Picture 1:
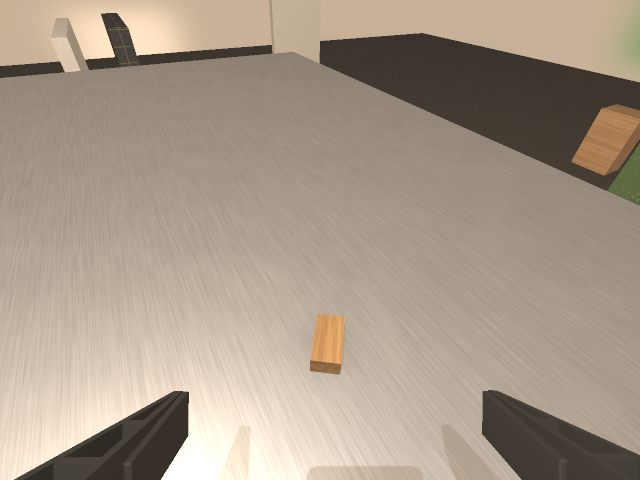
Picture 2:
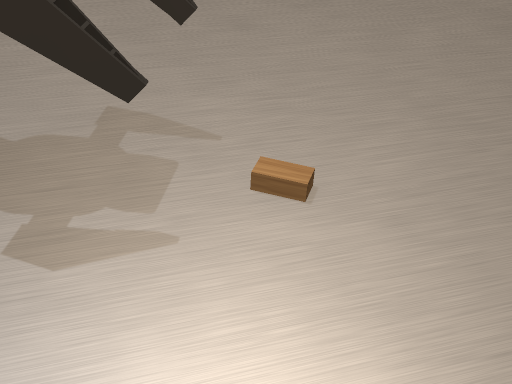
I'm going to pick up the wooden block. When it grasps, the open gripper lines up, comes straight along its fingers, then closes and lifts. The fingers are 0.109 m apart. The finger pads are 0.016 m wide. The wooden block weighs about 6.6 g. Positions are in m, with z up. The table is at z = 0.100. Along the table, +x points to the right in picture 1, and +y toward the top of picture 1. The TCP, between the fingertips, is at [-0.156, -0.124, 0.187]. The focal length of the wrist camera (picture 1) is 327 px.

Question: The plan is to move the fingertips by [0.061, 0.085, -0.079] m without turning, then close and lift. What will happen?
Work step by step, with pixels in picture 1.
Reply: Open fingertips: [335, 336] and [483, 336]
Their height above the table: 0.008 m
Way in: a finger hits the wooden block at [330, 356].
Answer: A finger hits the wooden block on the way in.

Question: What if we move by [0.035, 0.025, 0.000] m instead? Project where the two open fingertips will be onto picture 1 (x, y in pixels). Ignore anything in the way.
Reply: [290, 352] and [540, 352]

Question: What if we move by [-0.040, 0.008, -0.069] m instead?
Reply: [147, 450] and [355, 449]

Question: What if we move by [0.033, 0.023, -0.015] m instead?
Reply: [285, 375] and [522, 375]

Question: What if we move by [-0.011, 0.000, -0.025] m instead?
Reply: [177, 437] and [436, 436]

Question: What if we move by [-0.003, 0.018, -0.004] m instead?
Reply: [197, 370] and [455, 370]

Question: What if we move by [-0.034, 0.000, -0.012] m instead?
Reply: [109, 425] and [386, 424]

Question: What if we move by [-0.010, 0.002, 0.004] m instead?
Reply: [161, 403] and [457, 402]
